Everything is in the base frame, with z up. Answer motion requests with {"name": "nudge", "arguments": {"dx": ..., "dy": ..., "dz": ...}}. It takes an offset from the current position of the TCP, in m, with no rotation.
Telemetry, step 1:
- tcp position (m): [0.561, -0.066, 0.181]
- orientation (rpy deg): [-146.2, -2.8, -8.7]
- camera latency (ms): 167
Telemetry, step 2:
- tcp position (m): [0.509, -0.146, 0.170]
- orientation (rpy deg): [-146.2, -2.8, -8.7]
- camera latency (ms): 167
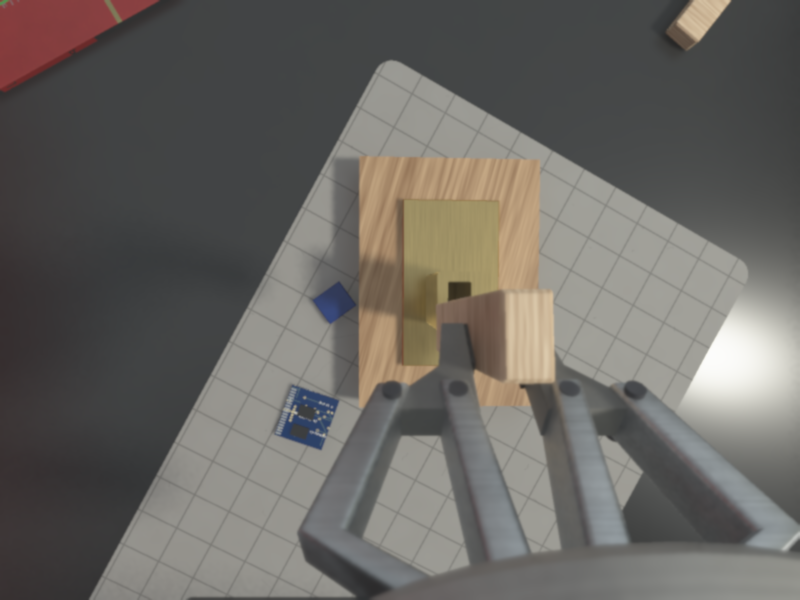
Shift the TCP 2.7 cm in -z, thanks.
{"name": "nudge", "arguments": {"dx": 0.000, "dy": 0.000, "dz": -0.027}}
